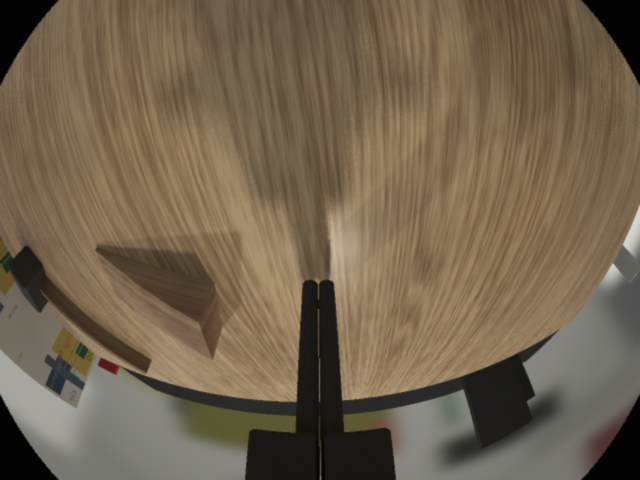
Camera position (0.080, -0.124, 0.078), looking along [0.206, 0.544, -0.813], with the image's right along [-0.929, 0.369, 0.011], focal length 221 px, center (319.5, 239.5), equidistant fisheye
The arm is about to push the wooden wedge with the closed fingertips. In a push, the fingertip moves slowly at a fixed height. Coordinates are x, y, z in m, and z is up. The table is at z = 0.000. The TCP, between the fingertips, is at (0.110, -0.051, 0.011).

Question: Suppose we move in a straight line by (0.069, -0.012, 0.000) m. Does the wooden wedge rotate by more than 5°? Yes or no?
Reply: No

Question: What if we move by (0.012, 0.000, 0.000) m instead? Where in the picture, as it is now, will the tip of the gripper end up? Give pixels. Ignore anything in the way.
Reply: (295, 301)
